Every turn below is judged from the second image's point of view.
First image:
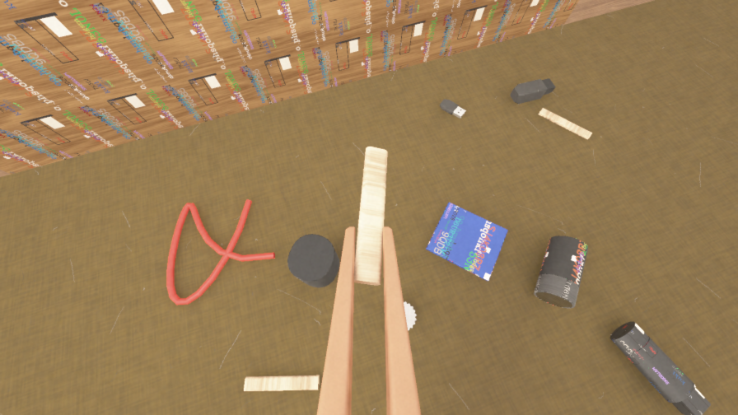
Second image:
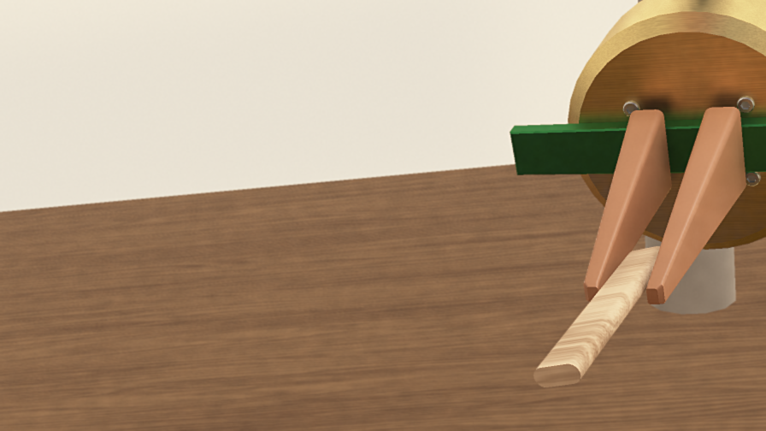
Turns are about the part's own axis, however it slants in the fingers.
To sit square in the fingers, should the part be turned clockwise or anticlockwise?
Clockwise
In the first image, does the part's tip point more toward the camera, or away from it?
Away
